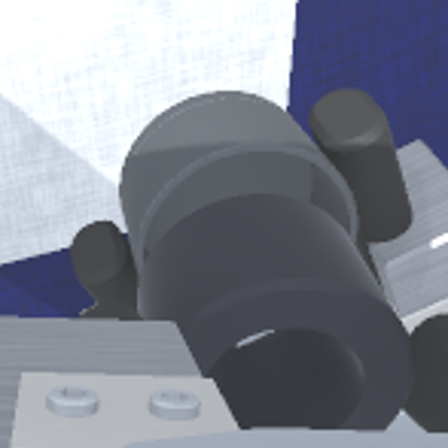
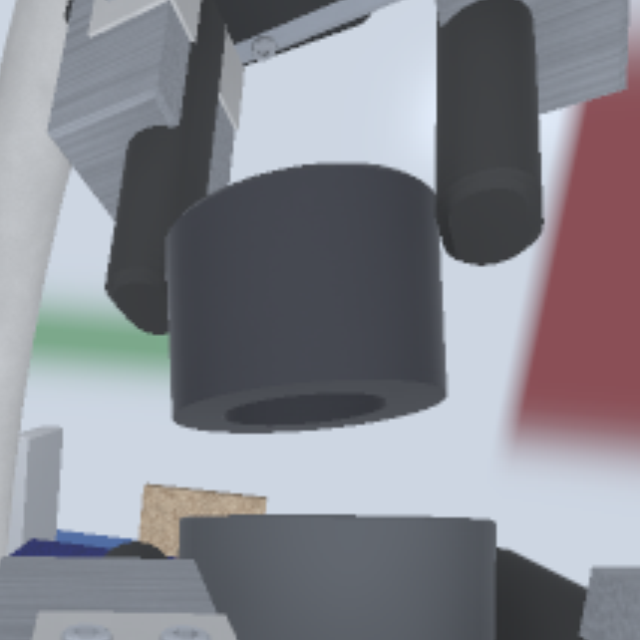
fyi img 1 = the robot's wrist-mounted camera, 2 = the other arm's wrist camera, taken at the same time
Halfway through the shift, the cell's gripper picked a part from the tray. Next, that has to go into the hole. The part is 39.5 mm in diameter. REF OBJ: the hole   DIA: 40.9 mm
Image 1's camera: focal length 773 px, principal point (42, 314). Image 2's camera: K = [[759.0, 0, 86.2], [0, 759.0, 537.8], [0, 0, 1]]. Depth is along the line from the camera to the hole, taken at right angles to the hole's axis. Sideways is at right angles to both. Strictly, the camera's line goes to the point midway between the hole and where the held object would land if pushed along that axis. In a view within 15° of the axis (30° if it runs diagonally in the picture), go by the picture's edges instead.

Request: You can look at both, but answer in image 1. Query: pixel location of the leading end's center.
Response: (246, 292)

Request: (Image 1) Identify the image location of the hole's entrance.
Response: (246, 247)

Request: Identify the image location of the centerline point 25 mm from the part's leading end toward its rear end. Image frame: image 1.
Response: (276, 379)

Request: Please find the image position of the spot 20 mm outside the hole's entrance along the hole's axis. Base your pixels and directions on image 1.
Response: (273, 302)

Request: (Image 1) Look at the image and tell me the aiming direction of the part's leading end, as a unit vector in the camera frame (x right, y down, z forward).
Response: [0.03, -0.56, 0.83]

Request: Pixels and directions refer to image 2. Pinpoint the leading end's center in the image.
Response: (303, 410)

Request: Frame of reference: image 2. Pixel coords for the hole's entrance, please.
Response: (328, 519)

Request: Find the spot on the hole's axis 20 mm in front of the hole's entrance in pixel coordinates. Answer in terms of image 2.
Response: (330, 384)

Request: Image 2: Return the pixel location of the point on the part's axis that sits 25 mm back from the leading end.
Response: (296, 247)

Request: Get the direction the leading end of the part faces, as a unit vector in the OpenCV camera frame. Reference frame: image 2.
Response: [0.03, 1.00, -0.03]

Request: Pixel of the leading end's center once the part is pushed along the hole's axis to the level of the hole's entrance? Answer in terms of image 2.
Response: (301, 519)

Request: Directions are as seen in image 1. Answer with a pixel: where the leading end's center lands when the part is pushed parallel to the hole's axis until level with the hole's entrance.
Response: (226, 248)

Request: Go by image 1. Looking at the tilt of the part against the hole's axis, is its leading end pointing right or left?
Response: Right

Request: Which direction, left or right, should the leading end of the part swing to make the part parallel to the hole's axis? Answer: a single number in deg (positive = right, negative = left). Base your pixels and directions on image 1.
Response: -3

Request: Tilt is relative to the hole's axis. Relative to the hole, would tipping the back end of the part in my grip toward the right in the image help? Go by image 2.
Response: Yes

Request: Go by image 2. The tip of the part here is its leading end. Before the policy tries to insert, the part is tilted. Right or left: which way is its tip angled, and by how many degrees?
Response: Right, 3 degrees
